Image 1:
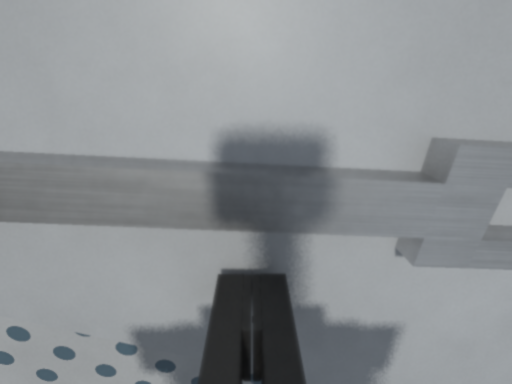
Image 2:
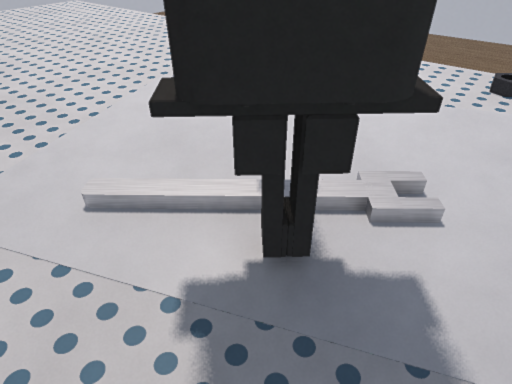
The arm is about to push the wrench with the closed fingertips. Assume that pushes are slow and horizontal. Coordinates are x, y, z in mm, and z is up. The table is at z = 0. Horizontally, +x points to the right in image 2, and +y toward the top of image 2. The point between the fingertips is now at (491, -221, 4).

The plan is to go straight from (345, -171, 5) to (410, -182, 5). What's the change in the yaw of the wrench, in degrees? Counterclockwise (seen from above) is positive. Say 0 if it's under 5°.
0
